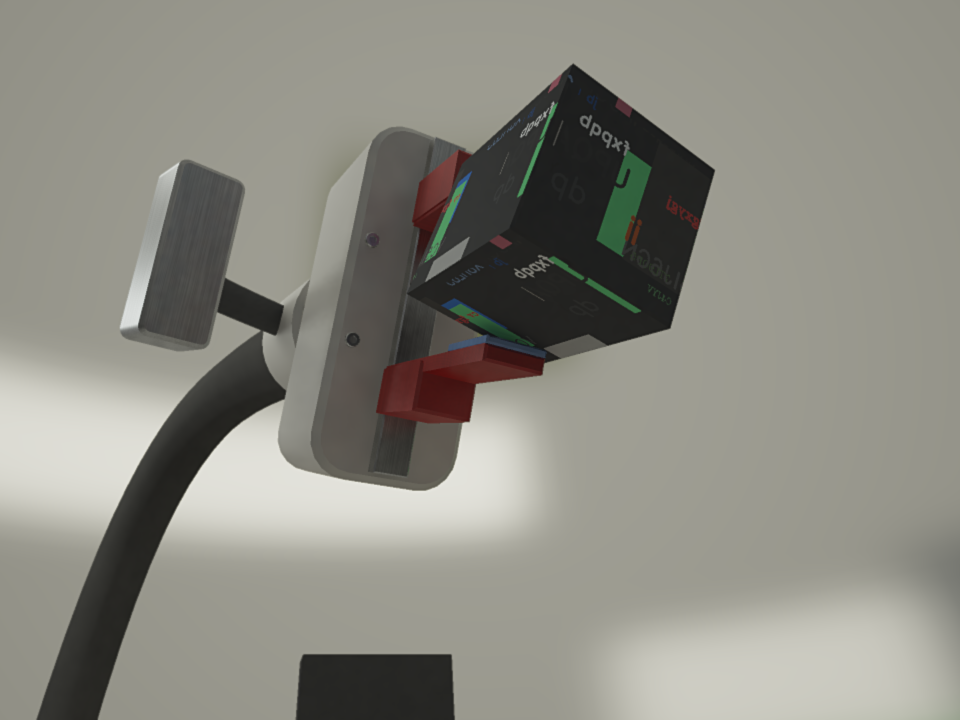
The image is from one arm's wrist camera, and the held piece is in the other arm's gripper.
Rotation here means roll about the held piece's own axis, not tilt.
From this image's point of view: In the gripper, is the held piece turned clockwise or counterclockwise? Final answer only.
Clockwise

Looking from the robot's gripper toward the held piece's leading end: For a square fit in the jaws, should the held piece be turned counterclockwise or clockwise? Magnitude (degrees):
13° clockwise

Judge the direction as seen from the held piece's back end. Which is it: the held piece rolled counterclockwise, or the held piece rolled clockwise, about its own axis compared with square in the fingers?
Counterclockwise

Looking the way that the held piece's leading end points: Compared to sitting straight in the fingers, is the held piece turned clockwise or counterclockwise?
Counterclockwise
